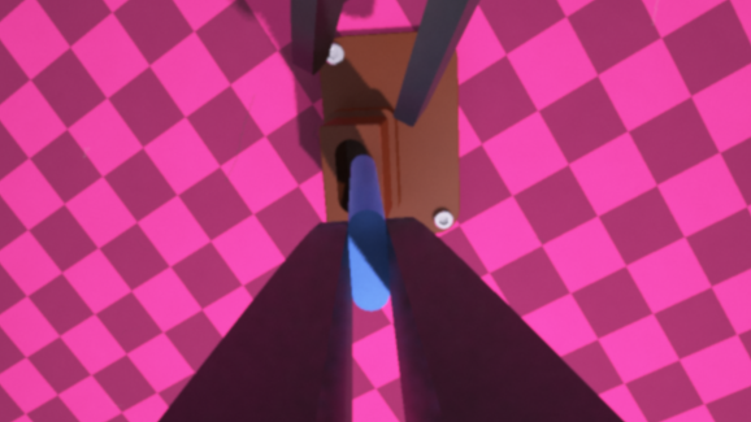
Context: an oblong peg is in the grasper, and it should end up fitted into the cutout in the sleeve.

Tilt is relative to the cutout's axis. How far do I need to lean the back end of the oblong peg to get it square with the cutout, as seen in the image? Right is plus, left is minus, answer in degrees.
-10°
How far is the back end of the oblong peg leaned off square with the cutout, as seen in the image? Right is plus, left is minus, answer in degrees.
10°
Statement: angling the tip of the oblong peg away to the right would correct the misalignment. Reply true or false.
true
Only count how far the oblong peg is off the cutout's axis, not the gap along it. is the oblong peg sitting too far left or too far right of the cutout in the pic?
too far right
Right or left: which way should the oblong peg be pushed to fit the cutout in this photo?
It should be pushed to the left.
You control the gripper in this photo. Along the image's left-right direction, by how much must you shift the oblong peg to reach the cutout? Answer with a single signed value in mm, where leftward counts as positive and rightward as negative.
+3.8 mm
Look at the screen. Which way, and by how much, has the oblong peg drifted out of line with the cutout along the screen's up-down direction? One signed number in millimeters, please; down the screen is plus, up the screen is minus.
+2.9 mm
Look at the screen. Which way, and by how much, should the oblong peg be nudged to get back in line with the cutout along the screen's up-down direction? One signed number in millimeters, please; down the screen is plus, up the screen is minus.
-2.9 mm
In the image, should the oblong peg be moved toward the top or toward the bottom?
Top
